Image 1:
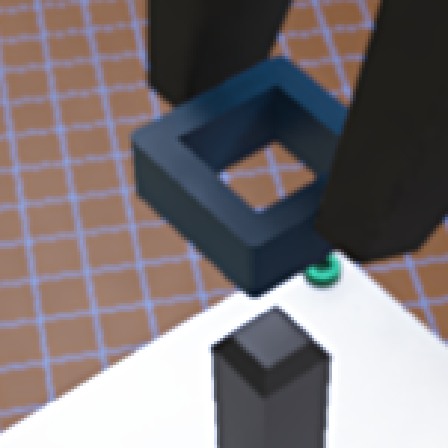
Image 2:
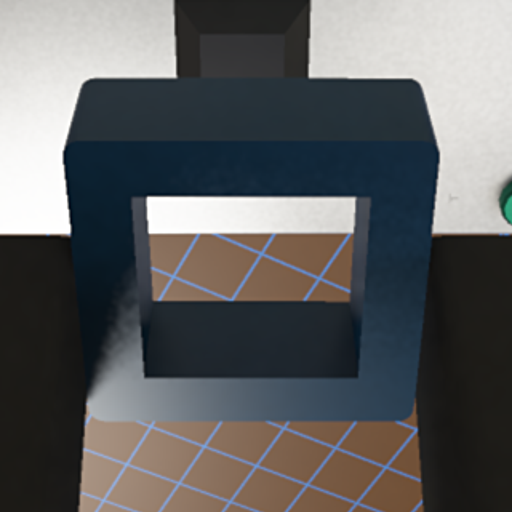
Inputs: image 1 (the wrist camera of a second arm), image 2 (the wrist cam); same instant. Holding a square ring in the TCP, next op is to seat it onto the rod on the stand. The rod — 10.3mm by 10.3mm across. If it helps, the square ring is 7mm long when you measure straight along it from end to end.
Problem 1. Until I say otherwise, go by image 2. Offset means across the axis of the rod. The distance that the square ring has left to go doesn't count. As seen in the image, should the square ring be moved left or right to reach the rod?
Left
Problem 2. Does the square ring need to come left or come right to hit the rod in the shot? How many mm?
Left, 0.7 mm
